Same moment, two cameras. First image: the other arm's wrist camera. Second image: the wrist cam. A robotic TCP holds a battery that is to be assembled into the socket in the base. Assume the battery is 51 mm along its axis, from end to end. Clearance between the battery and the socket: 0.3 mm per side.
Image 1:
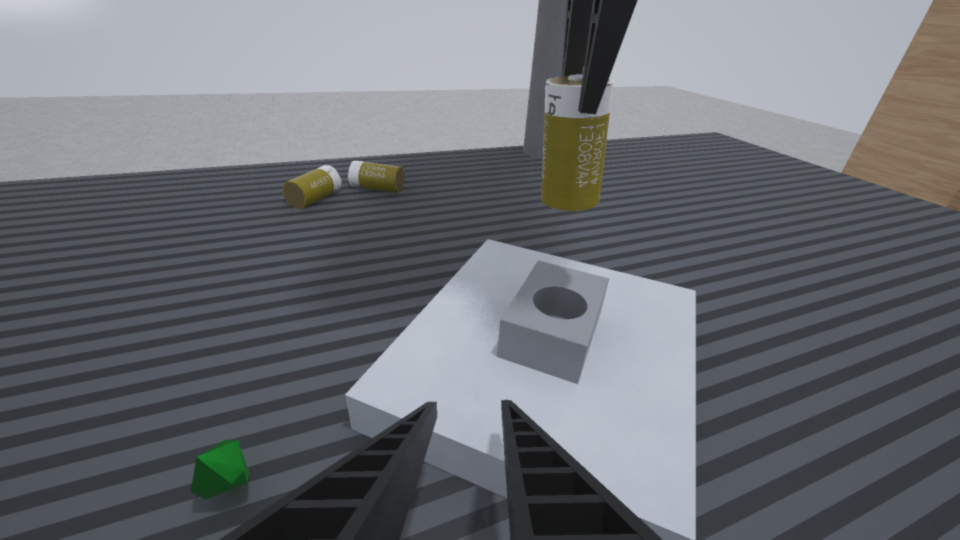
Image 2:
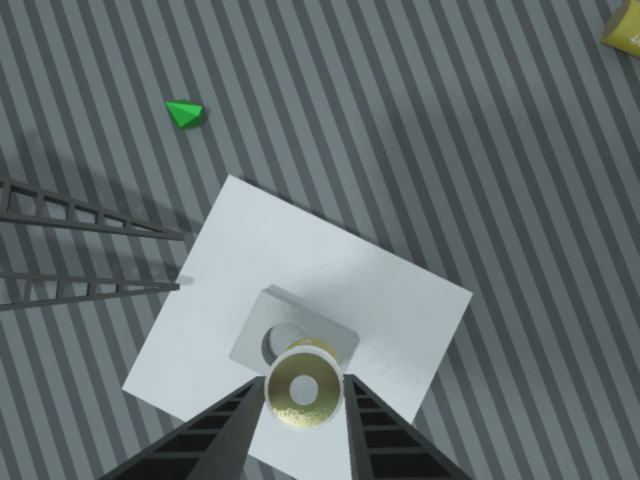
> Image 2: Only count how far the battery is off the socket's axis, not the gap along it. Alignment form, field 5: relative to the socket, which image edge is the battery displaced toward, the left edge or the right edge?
Right edge
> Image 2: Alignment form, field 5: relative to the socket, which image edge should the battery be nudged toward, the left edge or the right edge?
Left edge
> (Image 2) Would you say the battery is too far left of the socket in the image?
No
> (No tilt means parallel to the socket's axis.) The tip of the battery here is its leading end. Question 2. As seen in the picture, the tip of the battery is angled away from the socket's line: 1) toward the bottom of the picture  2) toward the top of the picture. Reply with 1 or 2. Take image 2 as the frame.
1
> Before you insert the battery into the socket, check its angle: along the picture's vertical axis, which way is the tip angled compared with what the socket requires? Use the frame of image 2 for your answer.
Down
